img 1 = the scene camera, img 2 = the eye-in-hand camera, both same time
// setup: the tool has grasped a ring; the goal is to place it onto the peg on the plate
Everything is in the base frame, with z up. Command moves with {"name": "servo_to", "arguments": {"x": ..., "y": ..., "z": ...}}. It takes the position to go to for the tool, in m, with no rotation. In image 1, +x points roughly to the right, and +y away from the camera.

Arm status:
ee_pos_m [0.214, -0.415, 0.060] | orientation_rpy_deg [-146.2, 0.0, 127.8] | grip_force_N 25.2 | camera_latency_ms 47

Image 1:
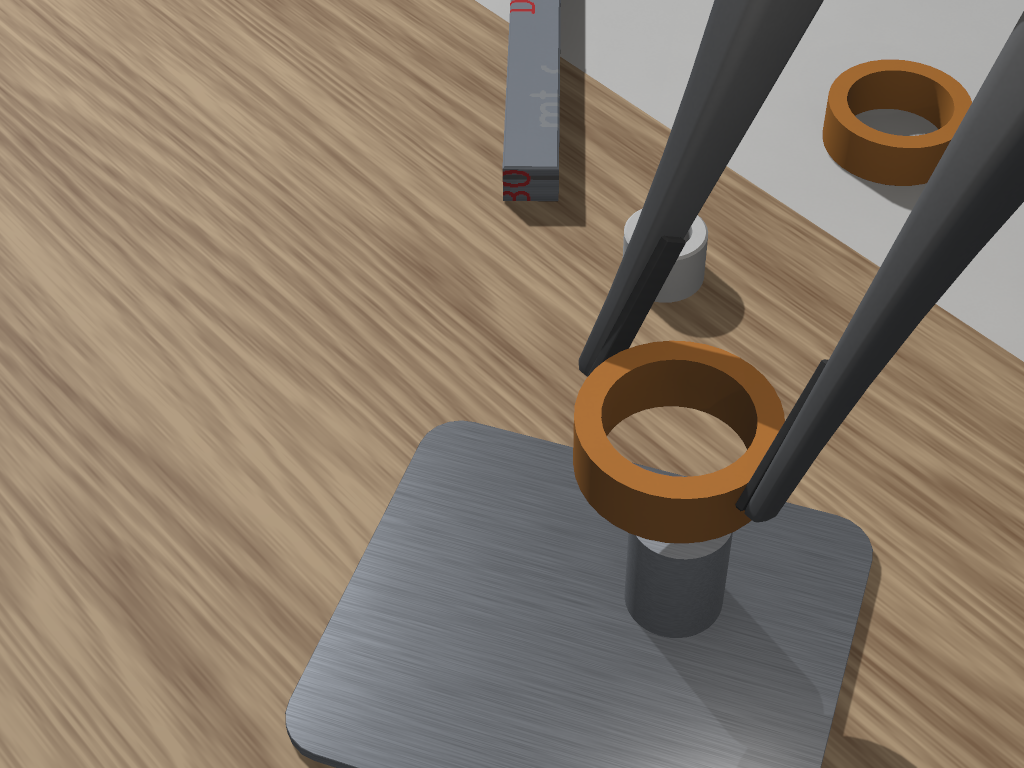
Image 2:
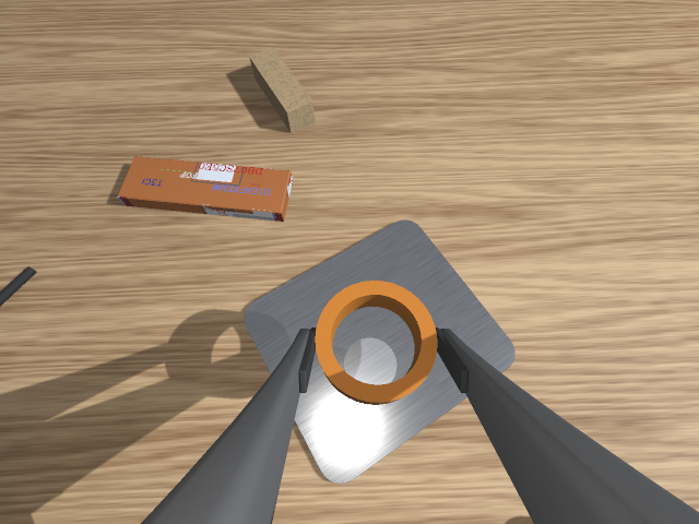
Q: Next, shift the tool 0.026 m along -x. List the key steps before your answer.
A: Now at [0.214, -0.415, 0.060]
Move by [-0.026, 0.000, 0.000]
x: 0.214 - 0.026 = 0.188
y: -0.415 + 0.000 = -0.415
z: 0.060 + 0.000 = 0.060
Answer: {"name": "servo_to", "arguments": {"x": 0.188, "y": -0.415, "z": 0.060}}
